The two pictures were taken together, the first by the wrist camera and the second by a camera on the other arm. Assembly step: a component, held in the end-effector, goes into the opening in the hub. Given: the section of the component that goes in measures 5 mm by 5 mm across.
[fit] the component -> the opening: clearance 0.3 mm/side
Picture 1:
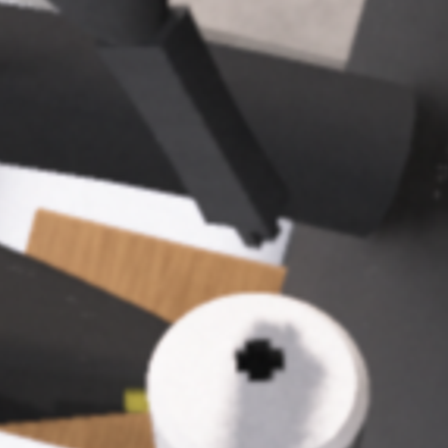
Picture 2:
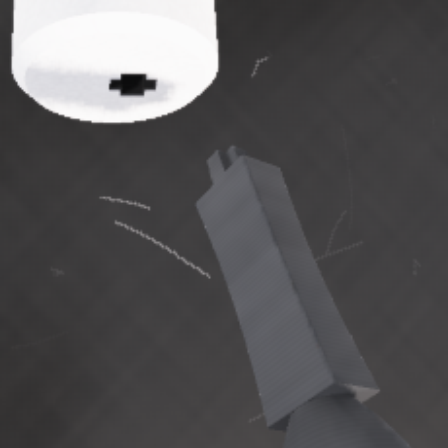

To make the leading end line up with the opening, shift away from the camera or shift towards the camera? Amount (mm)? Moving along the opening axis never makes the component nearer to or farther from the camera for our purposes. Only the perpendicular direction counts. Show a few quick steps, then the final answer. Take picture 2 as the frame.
Picture 2: leading end at (226, 160), opening at (133, 84)
Picture 1: leading end at (262, 234), opening at (259, 360)
Let g be the gap along the axis, d the offset away from picture 2's camera, and s the offset to the right in picture 2
s ≈ 11.5 mm
In picture 2 it looks 9.8 mm out along the axis: 0.88 g + 0.48 d - 0.03 s = 9.8
In picture 1 it looks 0.2 mm across the axis (right is positive): 0.98 d - 0.21 s = 0.2
Solving: g = 10.1 mm, d = 2.7 mm
=> towards, 2.7 mm
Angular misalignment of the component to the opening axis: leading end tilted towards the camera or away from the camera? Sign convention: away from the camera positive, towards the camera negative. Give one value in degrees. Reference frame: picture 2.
21
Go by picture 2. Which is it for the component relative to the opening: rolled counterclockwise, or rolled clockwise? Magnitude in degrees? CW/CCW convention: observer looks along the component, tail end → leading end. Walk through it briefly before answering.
Across its leading end, its midline runs from (214, 172) to (238, 146)
Matched to the opening, that would run from (224, 173) to (228, 146)
So it's rolled about 32° clockwise
=> clockwise, 32°
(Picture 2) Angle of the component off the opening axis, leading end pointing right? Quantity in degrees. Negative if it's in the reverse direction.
-11
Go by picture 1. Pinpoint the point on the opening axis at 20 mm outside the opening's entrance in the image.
(260, 267)
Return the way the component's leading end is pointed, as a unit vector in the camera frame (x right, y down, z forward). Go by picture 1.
[0.51, 0.62, 0.60]
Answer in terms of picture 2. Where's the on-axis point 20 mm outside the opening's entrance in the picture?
(136, 231)
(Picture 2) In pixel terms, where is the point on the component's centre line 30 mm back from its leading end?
(308, 373)
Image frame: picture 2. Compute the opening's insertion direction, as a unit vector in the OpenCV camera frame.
[0.00, -0.94, 0.34]
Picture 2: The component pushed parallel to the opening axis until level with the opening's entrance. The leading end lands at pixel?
(221, 88)
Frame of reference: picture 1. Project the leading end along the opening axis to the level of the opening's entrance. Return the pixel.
(261, 281)
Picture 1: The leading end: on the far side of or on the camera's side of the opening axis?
far side
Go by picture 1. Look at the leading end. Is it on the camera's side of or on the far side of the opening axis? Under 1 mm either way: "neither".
far side
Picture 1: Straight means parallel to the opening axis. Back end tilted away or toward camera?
away
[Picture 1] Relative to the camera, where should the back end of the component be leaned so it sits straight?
Toward the camera
